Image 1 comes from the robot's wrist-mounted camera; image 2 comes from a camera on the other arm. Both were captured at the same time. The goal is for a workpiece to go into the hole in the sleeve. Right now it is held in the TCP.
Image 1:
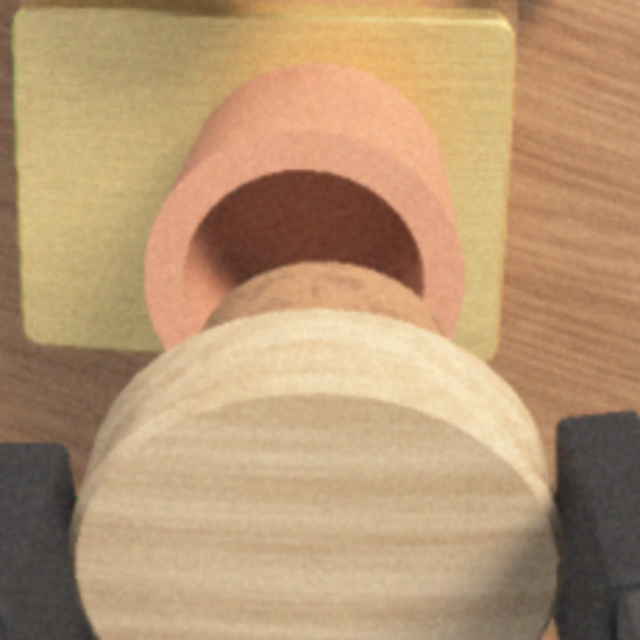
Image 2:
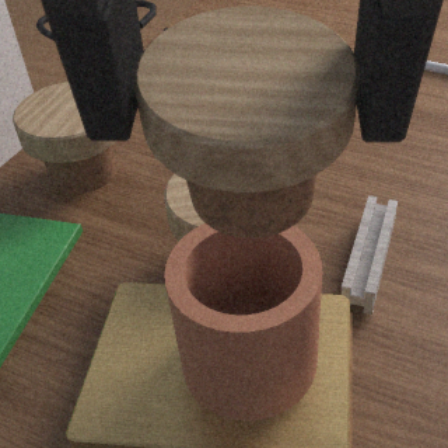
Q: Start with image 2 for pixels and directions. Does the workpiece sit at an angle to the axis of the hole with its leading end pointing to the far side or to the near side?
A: Far side
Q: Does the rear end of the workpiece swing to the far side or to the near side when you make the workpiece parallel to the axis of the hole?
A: Far side
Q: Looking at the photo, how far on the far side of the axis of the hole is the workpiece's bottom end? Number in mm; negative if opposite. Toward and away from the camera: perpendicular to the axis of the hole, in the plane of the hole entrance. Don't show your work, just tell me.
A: -0.8
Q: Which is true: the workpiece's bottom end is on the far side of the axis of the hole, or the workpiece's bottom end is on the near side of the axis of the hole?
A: Near side
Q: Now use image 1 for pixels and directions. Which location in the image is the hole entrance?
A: x=303, y=284
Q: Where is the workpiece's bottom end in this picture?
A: x=322, y=377
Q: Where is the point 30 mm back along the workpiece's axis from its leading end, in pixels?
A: x=317, y=536
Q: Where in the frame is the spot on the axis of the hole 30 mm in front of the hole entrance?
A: x=291, y=376
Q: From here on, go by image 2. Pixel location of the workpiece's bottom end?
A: x=252, y=189
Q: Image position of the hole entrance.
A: x=243, y=267
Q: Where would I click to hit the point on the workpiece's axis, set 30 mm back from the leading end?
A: x=248, y=96
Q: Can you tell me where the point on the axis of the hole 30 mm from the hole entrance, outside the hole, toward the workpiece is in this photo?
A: x=237, y=187
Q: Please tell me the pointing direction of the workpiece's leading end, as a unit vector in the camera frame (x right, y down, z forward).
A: [0.01, 0.65, 0.76]
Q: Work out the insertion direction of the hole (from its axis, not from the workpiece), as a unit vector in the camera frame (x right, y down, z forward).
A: [0.02, 0.73, 0.68]
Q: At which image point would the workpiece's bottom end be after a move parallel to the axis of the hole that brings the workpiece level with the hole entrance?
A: x=256, y=268
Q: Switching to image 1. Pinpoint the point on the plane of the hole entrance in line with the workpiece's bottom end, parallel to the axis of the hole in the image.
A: x=330, y=286
